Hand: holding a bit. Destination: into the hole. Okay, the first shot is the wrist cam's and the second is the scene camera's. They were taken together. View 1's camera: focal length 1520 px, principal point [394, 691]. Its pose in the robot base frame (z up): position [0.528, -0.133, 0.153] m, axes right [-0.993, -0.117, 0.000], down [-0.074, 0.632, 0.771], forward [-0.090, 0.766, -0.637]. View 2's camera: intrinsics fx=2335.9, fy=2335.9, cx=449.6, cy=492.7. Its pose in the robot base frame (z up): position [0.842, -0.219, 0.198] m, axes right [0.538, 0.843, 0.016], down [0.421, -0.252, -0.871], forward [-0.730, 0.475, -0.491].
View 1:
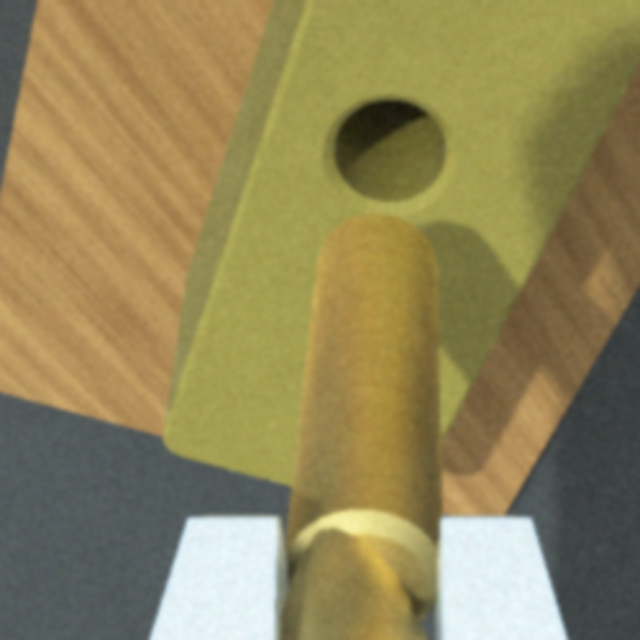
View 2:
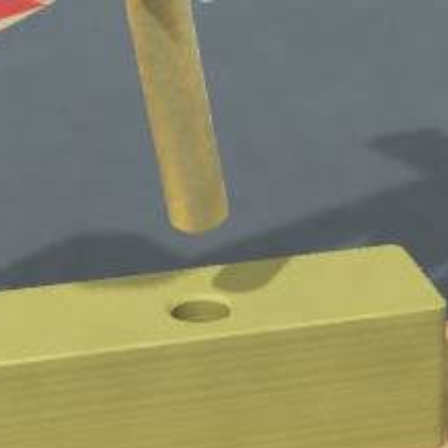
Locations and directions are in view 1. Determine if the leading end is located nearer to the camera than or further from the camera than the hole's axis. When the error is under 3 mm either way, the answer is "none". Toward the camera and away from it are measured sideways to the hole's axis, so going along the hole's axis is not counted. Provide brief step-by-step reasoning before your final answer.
View 1: leading end at [377, 266], hole at [390, 158]
View 2: leading end at [200, 221], hole at [200, 307]
Let g be the gap along the axis, d the offset away from view 1's camera, and s the offset to the right in view 1
s ≈ -1.0 mm
In view 1 it looks 8.3 mm out along the axis: 0.52 g + 0.86 d + 0.01 s = 8.3
In view 2 it looks 14.1 mm out along the axis: 0.91 g + 0.22 d + 0.35 s = 14.1
Solving: g = 15.9 mm, d = 0.1 mm
=> none
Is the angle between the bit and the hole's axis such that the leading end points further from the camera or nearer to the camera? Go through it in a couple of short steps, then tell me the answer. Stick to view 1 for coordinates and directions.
If it were straight, the bit would be seen about 35° from end-on
It's seen about 25° from end-on
Its back end leans 35 - 25 = 10° nearer to the camera, so its leading end points further from the camera
=> further
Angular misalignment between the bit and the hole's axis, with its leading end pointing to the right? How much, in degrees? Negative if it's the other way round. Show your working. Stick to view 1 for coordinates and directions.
Leading end at [377, 266]
30 mm back along its center line: [368, 466]
If it were straight, that would be at [374, 526]
The difference has a component of 5.9 px to the left
At about 14.87 px/mm, that's 5.9 / 14.87 = 0.4 mm
Its back end leans asin(0.4 / 30) = 1° that way, so its leading end points to the right
=> 1
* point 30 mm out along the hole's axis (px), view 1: [389, 376]
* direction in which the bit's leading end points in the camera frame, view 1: [0.01, -0.65, 0.76]
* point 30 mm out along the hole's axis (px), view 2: [193, 138]
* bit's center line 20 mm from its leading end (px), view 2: [179, 111]
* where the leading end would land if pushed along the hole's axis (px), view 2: [204, 309]
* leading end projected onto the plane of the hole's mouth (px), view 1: [378, 158]
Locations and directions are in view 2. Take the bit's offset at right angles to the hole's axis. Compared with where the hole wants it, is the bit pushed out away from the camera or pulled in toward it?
Pulled in
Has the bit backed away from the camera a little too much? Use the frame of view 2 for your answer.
No
